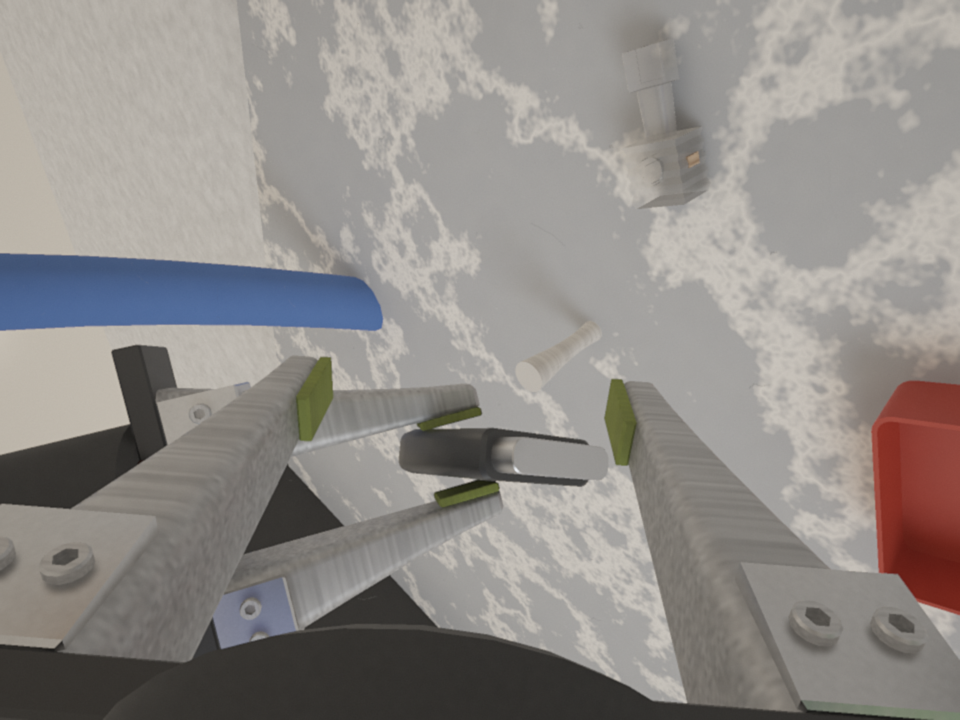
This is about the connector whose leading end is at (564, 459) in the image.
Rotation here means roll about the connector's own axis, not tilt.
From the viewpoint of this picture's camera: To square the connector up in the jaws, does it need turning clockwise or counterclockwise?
counterclockwise
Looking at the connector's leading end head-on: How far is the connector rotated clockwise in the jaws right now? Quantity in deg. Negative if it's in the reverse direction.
22
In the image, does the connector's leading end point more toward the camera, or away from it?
toward
